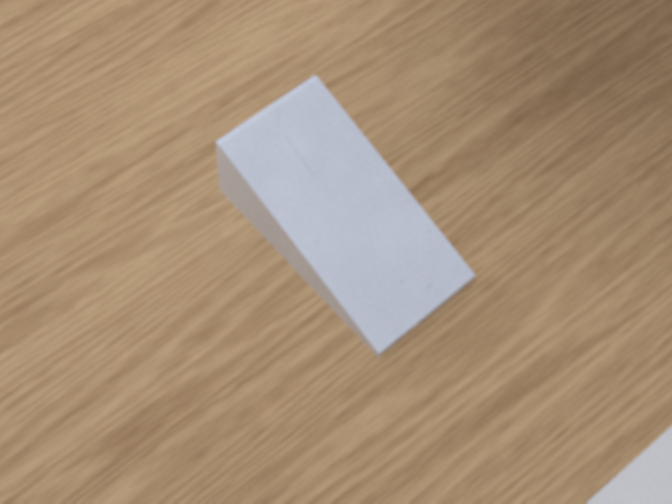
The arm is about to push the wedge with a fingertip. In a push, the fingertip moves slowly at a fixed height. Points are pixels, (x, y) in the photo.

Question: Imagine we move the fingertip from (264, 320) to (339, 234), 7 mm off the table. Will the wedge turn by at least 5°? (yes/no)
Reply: yes
